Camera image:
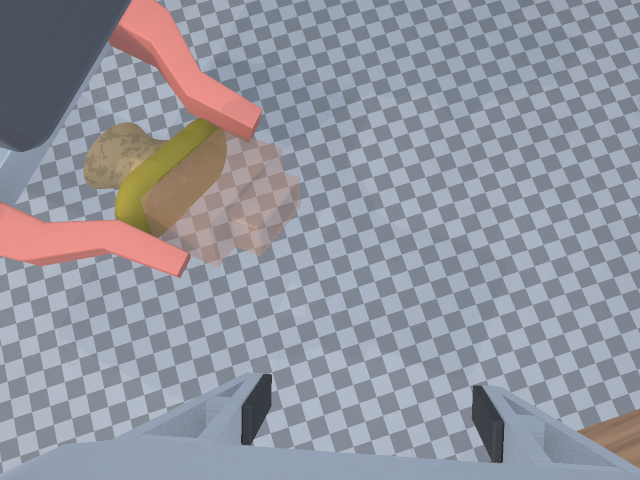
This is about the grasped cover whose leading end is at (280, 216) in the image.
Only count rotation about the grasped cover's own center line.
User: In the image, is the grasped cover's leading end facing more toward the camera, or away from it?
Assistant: Toward

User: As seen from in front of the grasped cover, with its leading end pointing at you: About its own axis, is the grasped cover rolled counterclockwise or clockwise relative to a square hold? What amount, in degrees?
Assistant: Clockwise, 27°

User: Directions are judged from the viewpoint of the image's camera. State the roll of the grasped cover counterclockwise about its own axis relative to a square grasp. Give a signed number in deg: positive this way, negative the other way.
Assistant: -27

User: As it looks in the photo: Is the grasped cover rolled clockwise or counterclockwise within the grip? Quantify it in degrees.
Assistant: Clockwise, 27°
